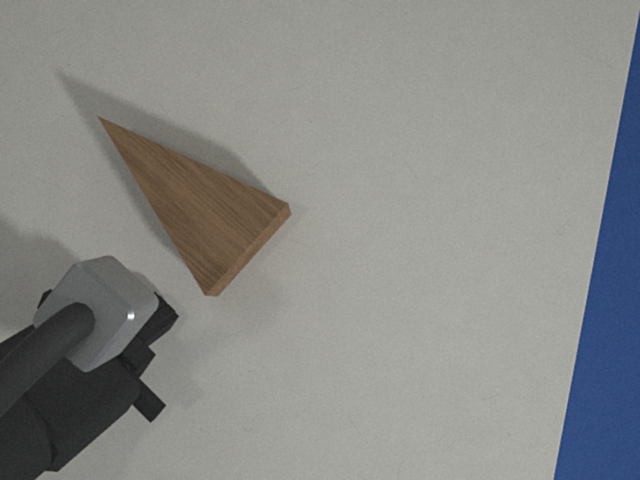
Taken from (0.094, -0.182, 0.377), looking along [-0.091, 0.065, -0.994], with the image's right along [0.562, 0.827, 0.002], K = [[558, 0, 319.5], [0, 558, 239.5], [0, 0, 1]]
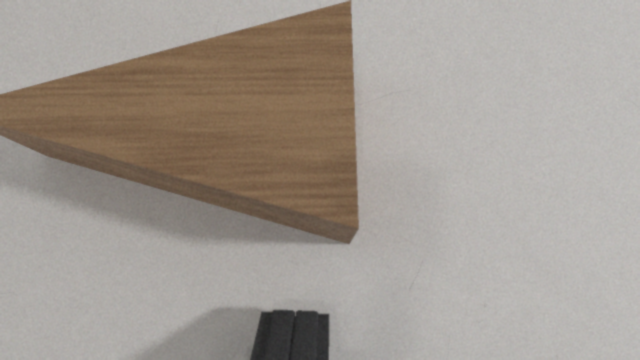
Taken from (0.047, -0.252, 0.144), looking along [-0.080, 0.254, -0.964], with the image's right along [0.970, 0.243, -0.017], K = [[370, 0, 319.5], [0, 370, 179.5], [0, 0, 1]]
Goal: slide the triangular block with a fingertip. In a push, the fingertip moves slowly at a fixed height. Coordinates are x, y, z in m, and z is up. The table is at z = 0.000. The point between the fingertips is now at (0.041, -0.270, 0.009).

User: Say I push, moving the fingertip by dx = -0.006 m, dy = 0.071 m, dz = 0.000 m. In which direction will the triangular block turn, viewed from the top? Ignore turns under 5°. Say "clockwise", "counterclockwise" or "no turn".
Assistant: counterclockwise
